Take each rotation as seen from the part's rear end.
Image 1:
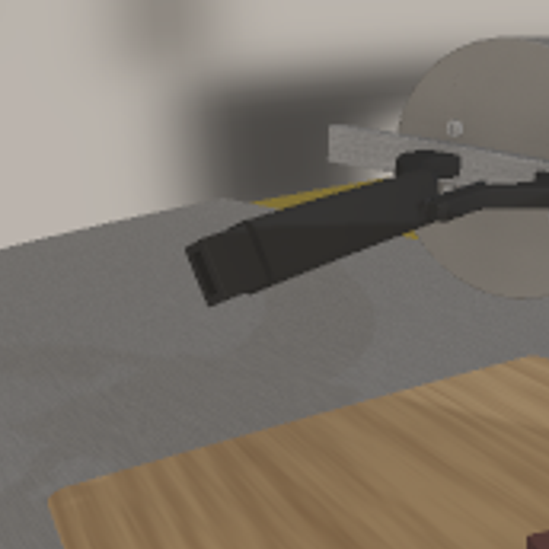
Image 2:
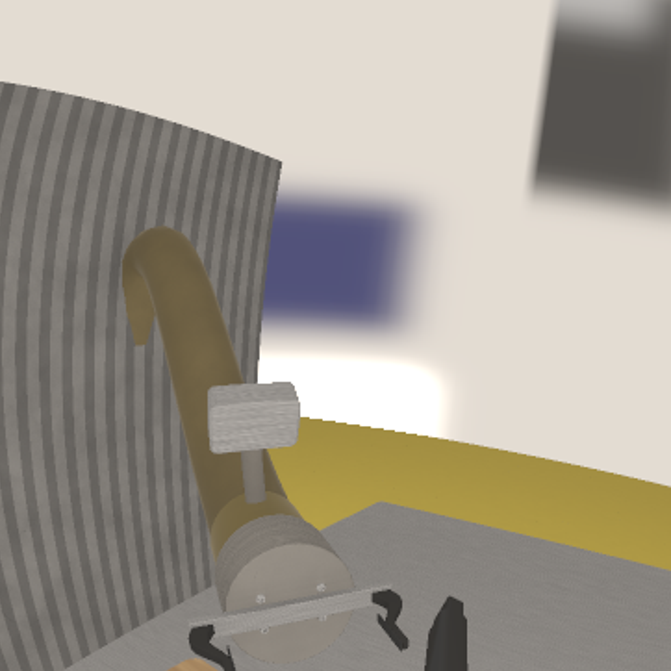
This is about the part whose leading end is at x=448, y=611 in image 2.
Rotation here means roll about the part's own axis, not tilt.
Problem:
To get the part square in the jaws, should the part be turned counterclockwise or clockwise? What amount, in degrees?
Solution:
30° counterclockwise
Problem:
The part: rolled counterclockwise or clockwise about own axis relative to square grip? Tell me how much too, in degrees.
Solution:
30° clockwise
